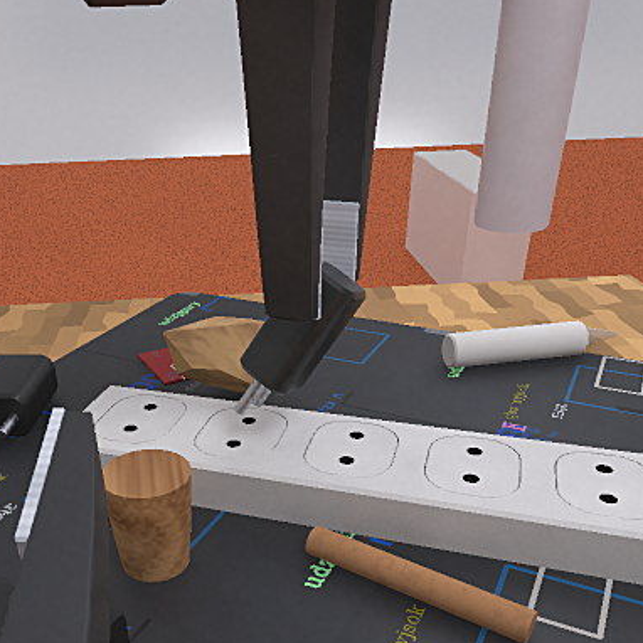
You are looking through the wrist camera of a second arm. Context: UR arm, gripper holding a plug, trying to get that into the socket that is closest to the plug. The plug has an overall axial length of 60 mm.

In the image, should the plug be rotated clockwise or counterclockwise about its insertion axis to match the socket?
counterclockwise
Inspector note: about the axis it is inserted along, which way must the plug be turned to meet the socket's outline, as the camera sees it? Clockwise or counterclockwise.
counterclockwise
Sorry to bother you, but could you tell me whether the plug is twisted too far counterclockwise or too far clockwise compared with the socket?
Clockwise
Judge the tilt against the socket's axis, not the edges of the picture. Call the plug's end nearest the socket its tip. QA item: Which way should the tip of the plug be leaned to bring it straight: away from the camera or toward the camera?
The tip should be leaned 4° away from the camera.
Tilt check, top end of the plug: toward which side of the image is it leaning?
Right
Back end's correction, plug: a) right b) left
b
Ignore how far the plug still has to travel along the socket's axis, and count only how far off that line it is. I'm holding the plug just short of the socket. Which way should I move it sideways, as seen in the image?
Left.
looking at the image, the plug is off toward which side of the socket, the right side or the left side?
the right side
